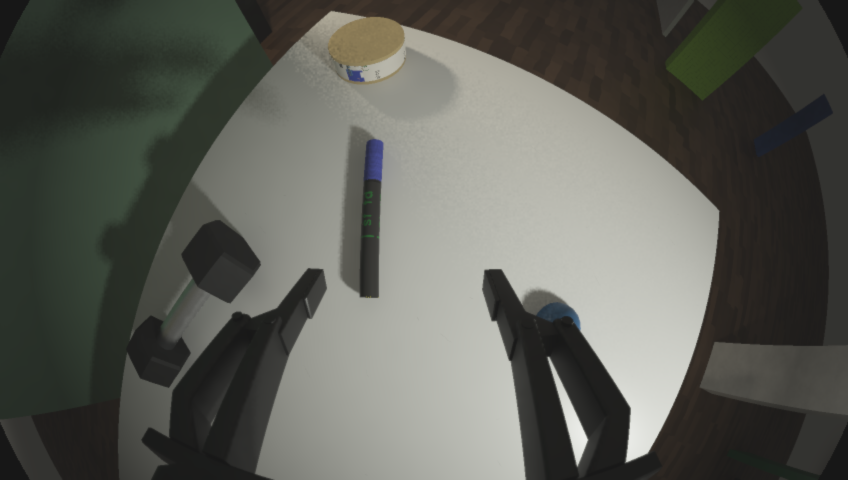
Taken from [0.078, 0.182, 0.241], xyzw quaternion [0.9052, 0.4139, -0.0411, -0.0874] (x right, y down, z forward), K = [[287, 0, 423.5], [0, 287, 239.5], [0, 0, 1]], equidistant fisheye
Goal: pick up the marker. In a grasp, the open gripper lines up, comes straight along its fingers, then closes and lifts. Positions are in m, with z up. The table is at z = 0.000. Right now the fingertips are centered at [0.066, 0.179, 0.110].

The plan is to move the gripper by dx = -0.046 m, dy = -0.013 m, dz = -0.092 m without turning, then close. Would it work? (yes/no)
no

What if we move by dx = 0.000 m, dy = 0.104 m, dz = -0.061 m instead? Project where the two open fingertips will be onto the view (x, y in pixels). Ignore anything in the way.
[468, 188] and [561, 192]

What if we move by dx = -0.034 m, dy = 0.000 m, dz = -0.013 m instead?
[298, 232] and [433, 231]
